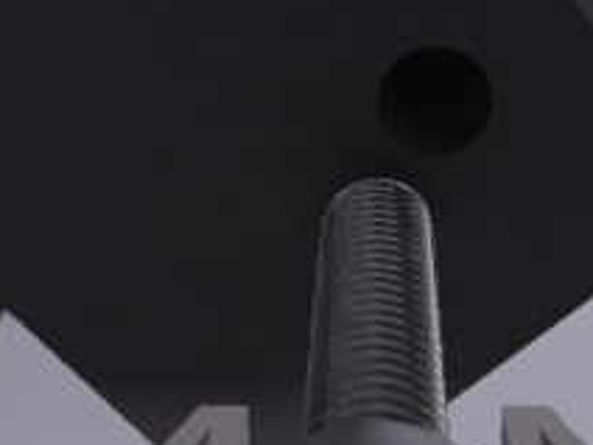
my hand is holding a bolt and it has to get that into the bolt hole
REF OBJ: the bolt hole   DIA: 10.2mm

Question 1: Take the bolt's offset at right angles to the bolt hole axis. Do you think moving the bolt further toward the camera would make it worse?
No

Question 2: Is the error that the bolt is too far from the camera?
Yes

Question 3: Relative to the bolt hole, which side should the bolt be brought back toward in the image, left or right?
Right

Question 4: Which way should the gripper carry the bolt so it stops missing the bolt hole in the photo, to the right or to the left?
It should carry it to the right.

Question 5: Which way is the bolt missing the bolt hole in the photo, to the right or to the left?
It's missing it to the left.
